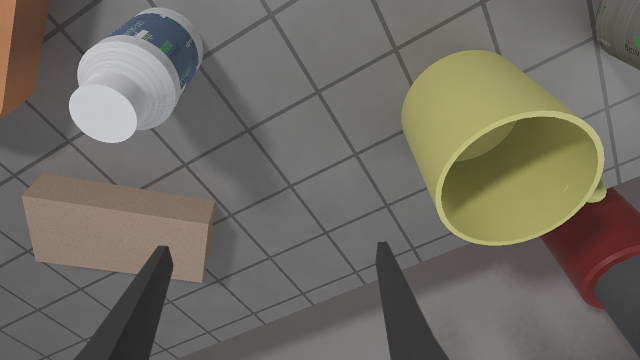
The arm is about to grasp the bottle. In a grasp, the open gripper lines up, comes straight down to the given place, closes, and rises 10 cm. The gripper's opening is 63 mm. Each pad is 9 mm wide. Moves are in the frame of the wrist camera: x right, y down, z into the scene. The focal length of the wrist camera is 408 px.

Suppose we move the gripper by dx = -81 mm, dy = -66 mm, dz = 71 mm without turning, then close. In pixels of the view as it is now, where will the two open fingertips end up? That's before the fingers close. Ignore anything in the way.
(55, 89) and (188, 88)

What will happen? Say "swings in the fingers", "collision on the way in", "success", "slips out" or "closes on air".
success
